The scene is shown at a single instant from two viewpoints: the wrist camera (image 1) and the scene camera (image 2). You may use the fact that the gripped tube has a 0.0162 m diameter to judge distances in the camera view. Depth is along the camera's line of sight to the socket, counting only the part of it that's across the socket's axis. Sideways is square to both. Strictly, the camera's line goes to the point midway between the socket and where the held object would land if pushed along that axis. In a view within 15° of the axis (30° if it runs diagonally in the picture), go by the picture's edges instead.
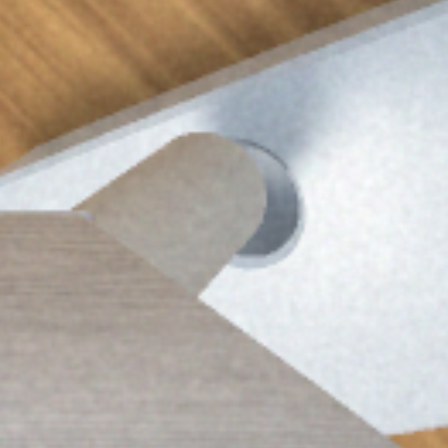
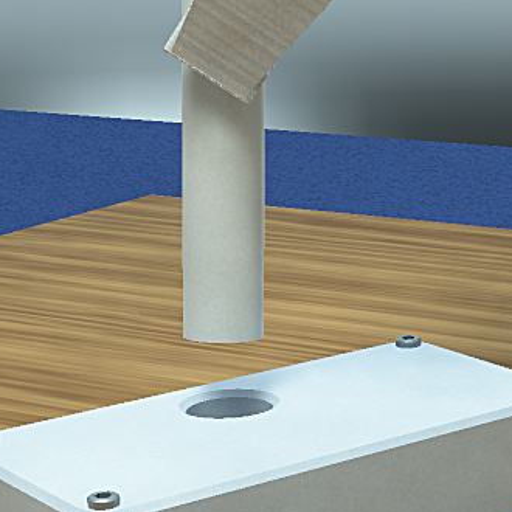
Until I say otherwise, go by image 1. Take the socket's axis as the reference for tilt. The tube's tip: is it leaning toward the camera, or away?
away
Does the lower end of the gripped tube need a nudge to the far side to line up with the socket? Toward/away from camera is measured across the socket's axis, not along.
Yes
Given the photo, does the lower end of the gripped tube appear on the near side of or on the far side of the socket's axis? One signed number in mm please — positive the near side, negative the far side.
5.3
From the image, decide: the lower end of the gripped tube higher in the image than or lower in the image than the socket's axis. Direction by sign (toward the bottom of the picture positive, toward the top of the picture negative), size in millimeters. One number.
-4.2
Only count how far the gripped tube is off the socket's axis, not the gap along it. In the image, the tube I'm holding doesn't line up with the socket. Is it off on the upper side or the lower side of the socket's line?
upper
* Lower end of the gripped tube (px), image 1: (206, 192)
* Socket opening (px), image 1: (238, 204)
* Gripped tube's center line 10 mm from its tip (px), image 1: (178, 216)
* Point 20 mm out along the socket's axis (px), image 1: (180, 265)
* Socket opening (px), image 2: (229, 403)
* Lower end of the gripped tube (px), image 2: (223, 336)
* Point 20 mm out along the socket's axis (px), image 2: (223, 307)
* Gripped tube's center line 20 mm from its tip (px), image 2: (223, 238)
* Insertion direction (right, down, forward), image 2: [0.01, 0.96, 0.27]
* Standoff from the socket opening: 12.2 mm
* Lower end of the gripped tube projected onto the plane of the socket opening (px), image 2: (227, 393)
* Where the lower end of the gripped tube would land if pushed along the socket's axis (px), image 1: (239, 160)
